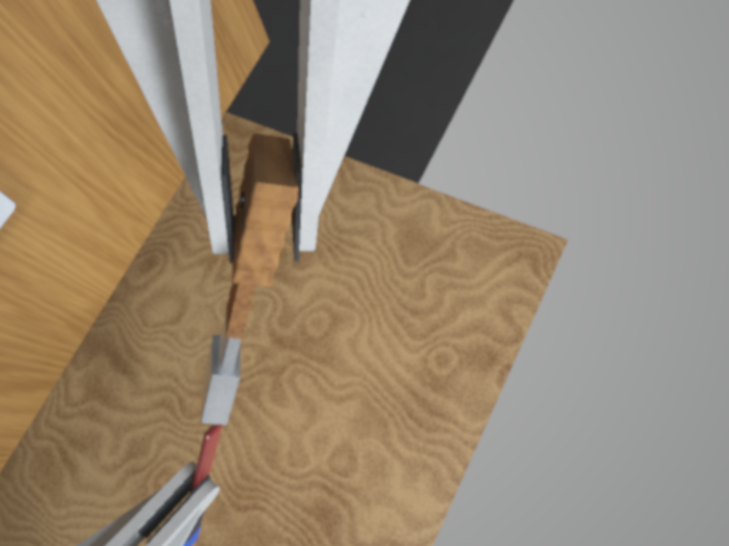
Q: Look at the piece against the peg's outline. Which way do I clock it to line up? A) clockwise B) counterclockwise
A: A
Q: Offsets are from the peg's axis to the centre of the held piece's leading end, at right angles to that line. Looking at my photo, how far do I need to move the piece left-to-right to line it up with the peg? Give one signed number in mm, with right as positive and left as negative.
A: +1.6 mm
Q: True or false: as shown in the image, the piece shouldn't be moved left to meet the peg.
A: True
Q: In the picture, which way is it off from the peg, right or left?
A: left
